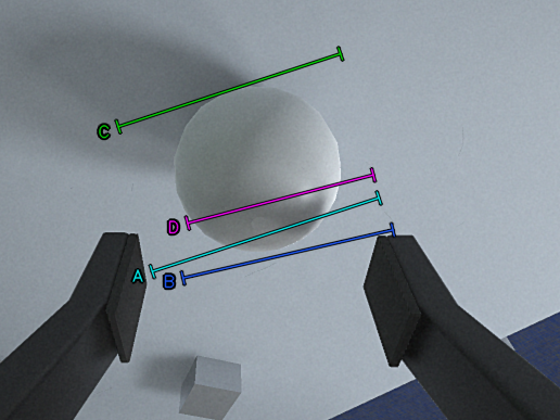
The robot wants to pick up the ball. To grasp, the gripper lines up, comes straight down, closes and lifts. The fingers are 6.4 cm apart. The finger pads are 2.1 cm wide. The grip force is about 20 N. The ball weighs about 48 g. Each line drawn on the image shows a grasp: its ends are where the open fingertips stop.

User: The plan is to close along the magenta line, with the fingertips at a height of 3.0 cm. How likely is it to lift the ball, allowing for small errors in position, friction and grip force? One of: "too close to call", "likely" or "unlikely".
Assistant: likely
